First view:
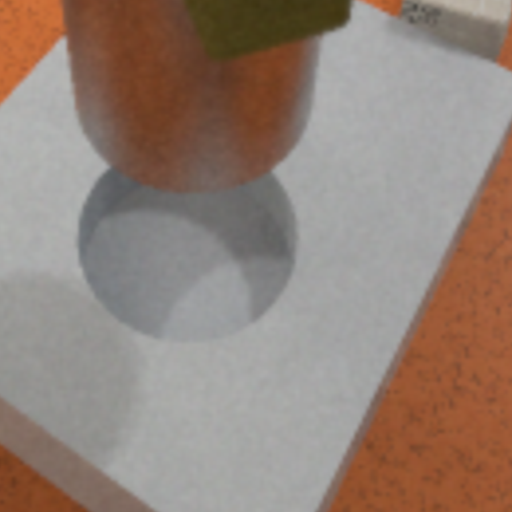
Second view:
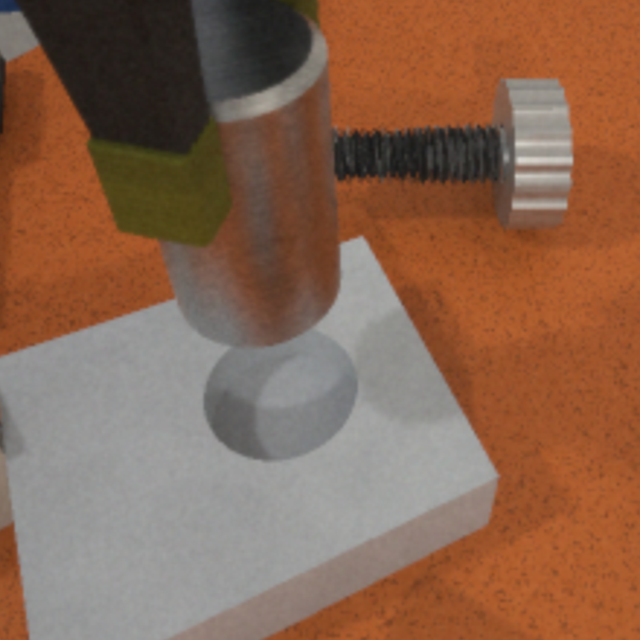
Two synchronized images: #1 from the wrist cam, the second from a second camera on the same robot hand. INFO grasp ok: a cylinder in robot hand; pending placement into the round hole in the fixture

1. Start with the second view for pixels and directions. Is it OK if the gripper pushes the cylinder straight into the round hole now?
Yes. It's lined up and straight, so guide it straight in.
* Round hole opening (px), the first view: (188, 231)
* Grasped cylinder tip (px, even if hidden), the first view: (193, 94)
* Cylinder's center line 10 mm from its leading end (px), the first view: (193, 48)
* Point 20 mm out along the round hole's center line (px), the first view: (187, 165)
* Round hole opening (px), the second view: (281, 389)
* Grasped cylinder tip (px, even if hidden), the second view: (261, 285)
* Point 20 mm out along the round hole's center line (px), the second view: (272, 340)
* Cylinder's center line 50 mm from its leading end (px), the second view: (225, 86)
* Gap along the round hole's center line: 38.5 mm
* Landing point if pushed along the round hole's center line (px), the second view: (280, 386)
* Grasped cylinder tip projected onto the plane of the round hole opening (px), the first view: (192, 233)
